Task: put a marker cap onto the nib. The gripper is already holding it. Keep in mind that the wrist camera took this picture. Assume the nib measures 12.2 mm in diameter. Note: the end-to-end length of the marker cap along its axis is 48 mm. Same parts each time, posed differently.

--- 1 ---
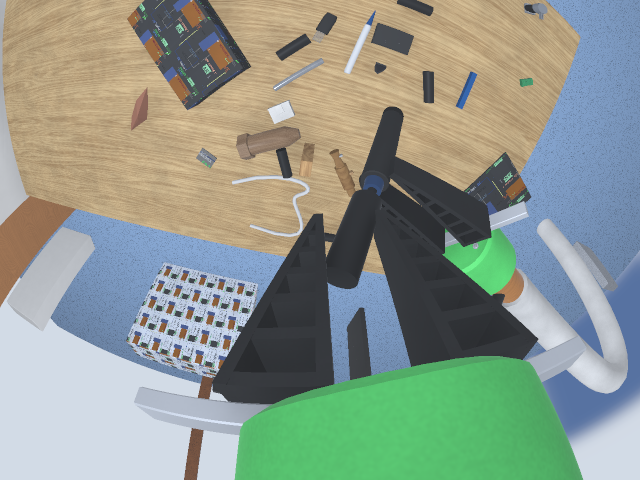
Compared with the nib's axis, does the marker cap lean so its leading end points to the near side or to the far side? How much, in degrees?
3° to the far side
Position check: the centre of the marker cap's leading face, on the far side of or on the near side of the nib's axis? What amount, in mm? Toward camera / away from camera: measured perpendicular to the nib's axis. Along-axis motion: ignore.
8 mm to the near side
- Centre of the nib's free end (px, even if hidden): (370, 196)
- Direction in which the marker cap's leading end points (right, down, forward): [0.33, -0.75, 0.58]

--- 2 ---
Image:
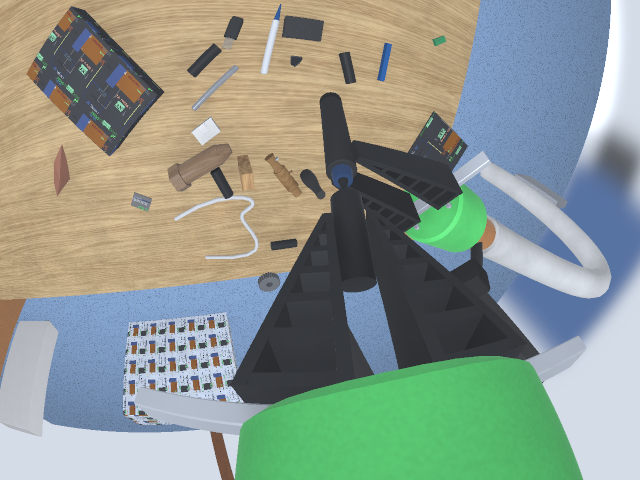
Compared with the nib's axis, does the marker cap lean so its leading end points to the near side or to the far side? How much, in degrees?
0°
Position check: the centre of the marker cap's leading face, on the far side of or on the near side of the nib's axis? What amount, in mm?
0 mm
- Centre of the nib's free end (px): (344, 187)
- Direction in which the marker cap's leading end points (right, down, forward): [-0.07, -0.83, 0.55]

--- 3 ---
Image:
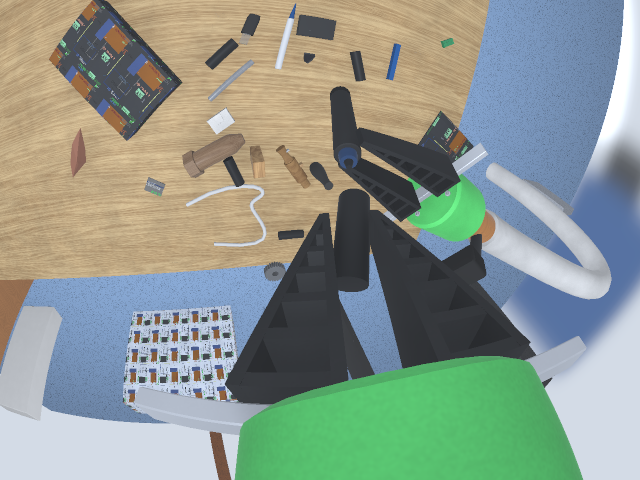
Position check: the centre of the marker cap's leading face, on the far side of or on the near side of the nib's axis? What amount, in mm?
3 mm to the near side
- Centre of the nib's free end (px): (349, 167)
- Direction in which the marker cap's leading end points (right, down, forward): [0.10, -0.83, 0.55]

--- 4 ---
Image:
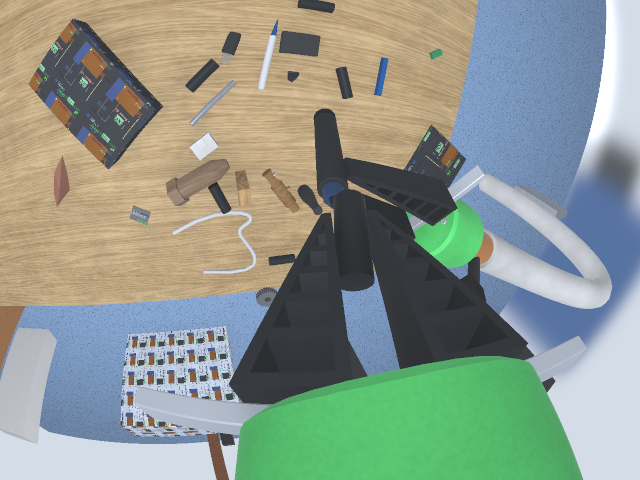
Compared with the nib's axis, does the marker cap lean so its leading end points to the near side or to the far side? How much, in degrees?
2° to the far side
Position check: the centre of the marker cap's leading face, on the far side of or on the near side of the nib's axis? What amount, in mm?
4 mm to the near side
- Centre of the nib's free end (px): (334, 205)
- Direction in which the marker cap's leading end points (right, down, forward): [0.00, -0.79, 0.62]

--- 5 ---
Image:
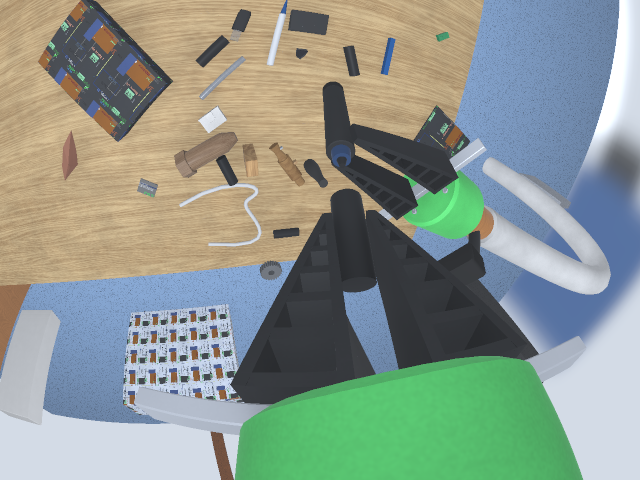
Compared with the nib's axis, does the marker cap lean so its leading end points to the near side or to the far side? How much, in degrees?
1° to the far side
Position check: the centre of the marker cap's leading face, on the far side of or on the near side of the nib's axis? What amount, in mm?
2 mm to the far side
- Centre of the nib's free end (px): (342, 165)
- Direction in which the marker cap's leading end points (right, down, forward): [-0.07, -0.83, 0.55]

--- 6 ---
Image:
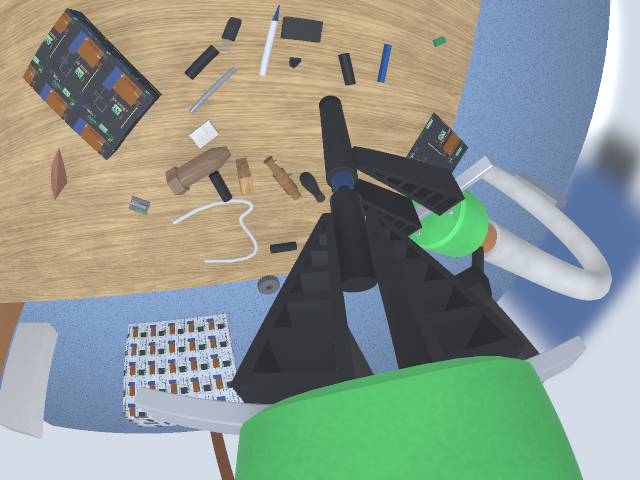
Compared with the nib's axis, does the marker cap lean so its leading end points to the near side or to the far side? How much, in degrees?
0°
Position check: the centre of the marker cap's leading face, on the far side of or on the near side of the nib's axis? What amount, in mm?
0 mm
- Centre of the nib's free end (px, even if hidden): (344, 195)
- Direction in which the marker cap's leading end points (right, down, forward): [-0.08, -0.83, 0.55]

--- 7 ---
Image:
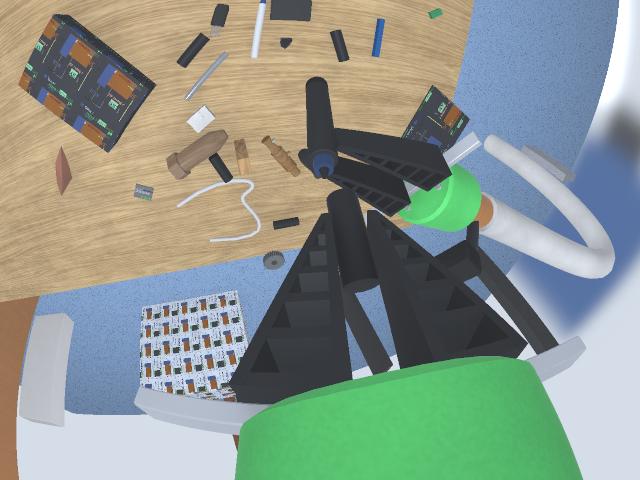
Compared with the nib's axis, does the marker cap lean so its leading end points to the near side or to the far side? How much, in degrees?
3° to the far side
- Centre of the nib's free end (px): (324, 176)
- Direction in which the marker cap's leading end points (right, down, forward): [-0.15, -0.85, 0.51]

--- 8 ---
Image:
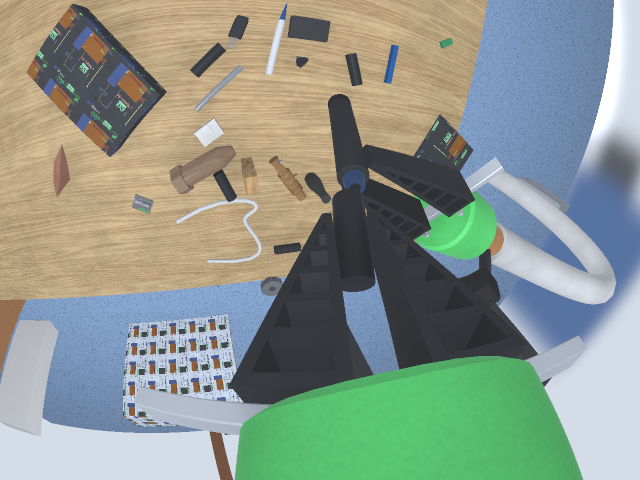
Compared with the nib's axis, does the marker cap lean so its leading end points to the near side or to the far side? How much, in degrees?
1° to the far side
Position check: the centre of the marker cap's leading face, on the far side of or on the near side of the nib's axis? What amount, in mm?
3 mm to the far side
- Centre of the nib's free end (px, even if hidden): (356, 194)
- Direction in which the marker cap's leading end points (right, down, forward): [-0.03, -0.81, 0.58]
